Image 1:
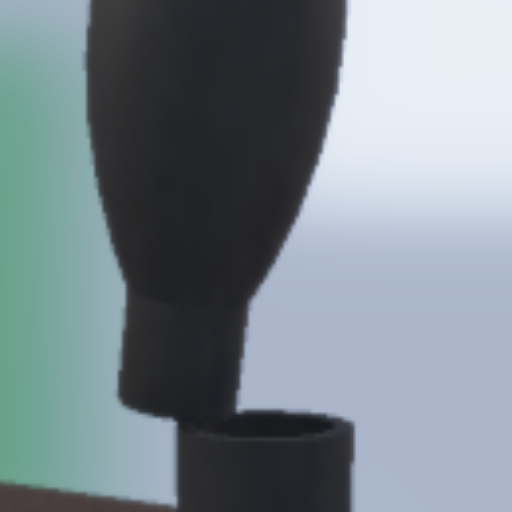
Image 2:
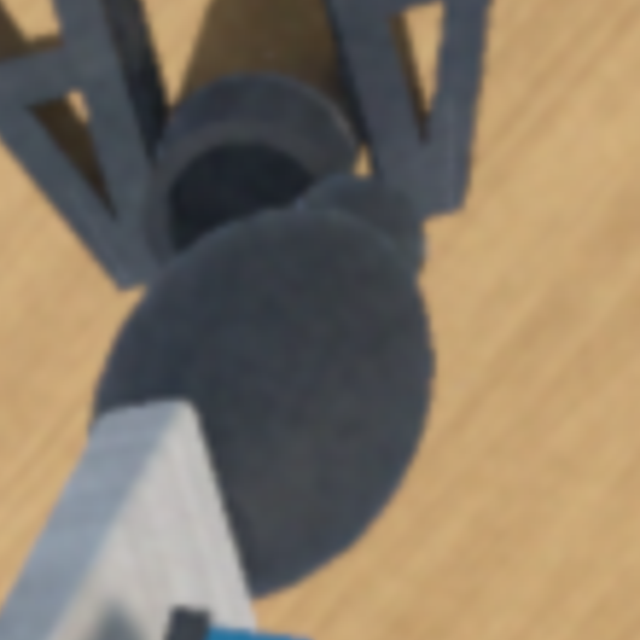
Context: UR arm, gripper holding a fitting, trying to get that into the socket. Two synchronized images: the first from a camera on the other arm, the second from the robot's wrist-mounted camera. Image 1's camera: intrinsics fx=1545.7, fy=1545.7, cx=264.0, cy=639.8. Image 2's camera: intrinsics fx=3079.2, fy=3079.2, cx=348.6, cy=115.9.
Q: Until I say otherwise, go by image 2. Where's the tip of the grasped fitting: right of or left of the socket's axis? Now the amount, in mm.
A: 8 mm right
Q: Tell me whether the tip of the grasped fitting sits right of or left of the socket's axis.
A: Right
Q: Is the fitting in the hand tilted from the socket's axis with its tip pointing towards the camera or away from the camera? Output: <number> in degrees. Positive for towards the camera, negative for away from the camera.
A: -1
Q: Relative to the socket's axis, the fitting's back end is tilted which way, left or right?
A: Left
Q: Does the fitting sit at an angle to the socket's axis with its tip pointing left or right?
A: Right
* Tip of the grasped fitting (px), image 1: [176, 406]
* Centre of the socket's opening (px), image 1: [264, 425]
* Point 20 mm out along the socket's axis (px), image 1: [264, 152]
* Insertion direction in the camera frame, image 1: [0.00, 0.95, 0.31]
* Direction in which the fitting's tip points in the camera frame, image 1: [-0.13, 0.92, 0.38]
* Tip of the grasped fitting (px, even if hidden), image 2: [358, 239]
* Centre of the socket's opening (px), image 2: [245, 217]
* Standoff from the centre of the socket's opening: 1 mm
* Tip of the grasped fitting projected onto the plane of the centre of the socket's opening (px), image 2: [358, 234]
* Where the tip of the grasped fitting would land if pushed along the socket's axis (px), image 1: [176, 418]
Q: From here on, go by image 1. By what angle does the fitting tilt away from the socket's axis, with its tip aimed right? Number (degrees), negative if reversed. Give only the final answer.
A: -7
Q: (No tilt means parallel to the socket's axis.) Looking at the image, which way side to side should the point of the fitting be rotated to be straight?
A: Right
